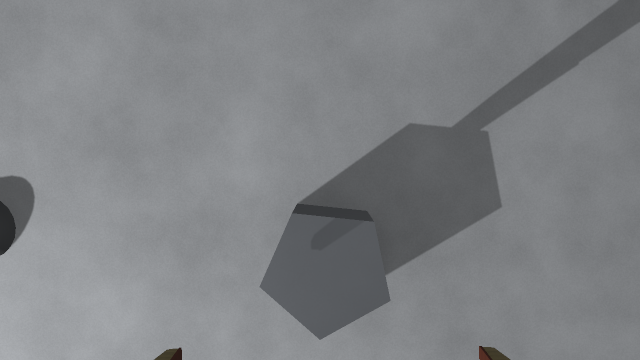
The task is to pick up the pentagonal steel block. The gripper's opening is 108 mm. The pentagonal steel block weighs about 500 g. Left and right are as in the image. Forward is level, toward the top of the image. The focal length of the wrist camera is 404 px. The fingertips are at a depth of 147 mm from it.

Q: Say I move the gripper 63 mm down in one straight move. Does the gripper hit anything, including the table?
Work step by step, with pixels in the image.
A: Path of the gripper's tip: [329, 352] to [328, 291]
Height above the table: 58 mm to -6 mm
After 59 mm, a finger hits the table at [437, 290].
Answer: Yes

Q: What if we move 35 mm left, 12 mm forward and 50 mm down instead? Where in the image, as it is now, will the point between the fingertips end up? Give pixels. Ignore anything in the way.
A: [256, 277]

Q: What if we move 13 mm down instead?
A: [329, 336]

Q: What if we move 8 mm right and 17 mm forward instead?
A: [351, 308]

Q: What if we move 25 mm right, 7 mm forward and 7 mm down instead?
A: [394, 326]

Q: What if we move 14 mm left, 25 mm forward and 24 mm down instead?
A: [296, 267]

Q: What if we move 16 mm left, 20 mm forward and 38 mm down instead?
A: [294, 268]
